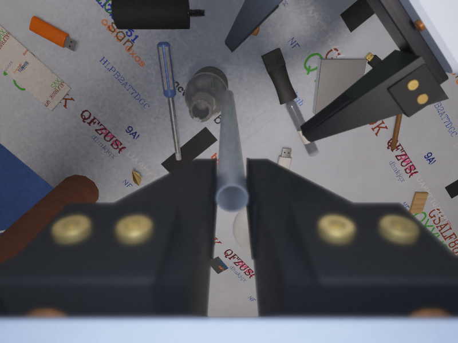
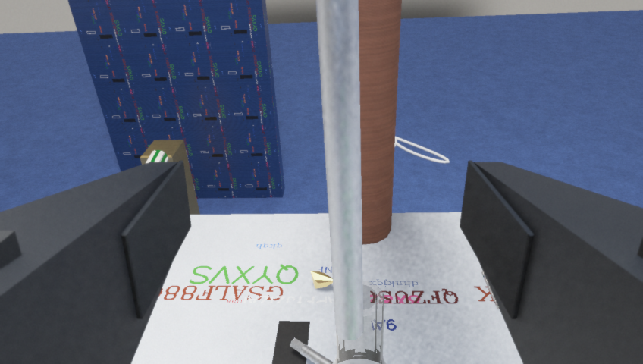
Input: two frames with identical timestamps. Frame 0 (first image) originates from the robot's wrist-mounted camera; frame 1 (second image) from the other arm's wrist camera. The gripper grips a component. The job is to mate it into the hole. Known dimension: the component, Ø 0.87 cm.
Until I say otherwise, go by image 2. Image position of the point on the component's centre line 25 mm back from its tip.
(347, 268)
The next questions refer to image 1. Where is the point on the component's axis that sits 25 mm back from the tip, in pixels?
(228, 102)
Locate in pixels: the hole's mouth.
(200, 110)
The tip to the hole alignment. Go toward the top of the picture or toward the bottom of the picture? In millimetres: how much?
down, 13 mm
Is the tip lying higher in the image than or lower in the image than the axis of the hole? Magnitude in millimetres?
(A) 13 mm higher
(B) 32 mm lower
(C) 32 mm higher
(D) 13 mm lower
A
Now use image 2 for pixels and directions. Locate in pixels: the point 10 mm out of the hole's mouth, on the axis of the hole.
(359, 276)
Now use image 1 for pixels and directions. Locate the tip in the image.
(227, 95)
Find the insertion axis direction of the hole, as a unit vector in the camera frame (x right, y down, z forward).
[-0.01, -0.40, 0.92]
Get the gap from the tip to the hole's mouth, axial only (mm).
11 mm
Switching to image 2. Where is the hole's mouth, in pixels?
(359, 296)
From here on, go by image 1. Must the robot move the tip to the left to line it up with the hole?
yes
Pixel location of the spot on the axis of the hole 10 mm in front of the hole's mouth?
(199, 113)
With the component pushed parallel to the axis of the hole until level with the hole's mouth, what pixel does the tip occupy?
(227, 93)
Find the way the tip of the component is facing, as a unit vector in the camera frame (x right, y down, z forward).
[-0.01, -0.41, 0.91]
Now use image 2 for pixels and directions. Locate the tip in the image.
(349, 329)
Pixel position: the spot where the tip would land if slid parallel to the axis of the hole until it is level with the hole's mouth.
(350, 352)
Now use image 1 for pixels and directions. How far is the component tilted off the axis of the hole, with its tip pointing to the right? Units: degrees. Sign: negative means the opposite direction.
0
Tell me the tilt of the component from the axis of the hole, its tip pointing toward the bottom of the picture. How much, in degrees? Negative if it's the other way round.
-1
